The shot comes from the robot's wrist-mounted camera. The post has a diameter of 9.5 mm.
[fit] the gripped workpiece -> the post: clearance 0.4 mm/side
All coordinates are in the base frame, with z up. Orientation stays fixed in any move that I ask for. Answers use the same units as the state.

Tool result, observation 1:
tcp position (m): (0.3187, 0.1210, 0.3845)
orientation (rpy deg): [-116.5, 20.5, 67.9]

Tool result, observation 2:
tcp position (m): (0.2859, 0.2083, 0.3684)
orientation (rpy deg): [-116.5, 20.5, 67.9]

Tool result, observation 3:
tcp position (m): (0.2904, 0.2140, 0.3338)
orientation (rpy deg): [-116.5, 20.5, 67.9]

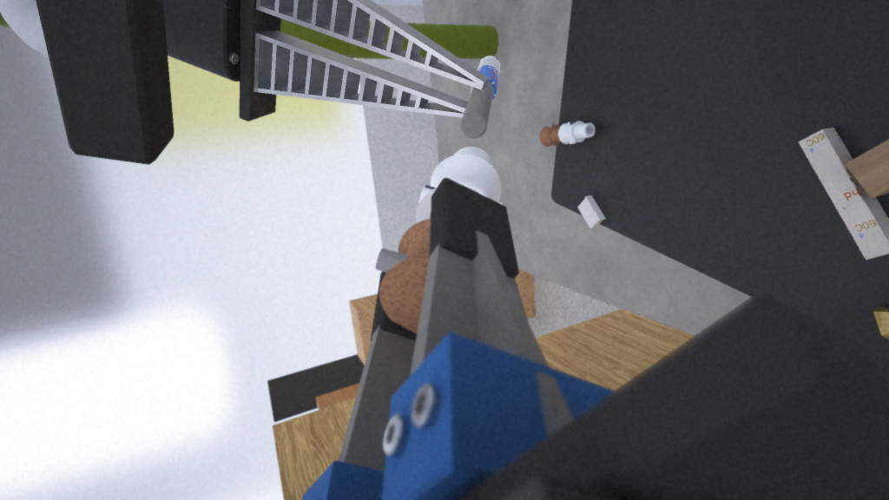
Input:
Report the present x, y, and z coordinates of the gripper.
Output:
(0.2904, 0.2140, 0.3338)

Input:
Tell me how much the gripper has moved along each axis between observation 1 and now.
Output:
(-0.0283, 0.0930, -0.0507)

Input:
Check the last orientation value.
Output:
[-116.5, 20.5, 67.9]
